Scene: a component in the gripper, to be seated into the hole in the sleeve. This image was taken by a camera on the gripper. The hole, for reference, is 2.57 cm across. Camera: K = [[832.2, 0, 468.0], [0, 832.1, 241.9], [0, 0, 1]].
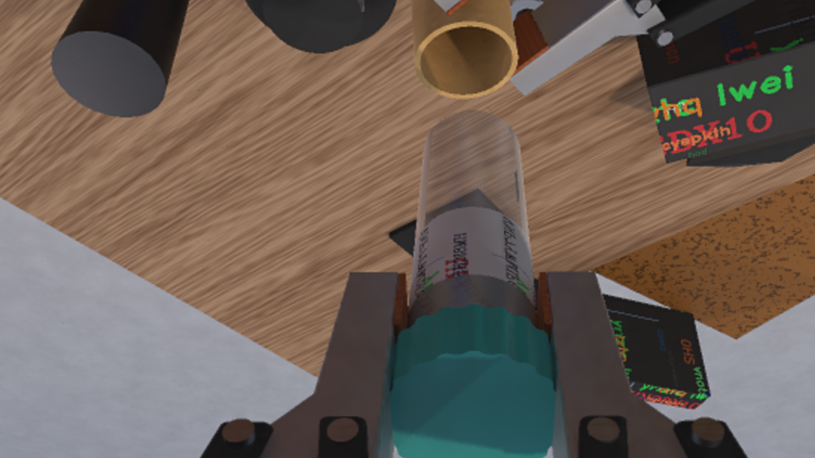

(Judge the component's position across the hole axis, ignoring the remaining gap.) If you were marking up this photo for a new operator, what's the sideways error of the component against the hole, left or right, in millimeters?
Left, 1.0 mm

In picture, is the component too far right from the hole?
No

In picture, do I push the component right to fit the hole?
Yes

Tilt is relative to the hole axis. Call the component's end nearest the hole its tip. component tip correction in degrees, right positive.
-3

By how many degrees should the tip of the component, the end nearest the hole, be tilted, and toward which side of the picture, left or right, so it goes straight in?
3° to the left

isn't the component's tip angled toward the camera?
no

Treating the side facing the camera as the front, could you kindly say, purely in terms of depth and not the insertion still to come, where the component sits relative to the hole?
Behind it
